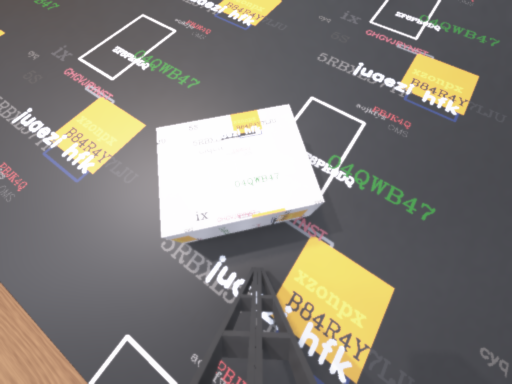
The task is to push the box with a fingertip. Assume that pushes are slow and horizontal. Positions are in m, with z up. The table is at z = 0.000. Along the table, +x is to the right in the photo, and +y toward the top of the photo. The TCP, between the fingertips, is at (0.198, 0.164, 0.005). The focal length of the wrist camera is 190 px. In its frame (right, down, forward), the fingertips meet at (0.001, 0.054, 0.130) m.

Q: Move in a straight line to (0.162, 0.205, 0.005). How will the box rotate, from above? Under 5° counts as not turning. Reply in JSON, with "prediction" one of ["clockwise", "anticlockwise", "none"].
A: {"prediction": "clockwise"}

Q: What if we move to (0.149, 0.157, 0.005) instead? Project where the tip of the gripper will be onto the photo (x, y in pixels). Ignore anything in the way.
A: (183, 281)
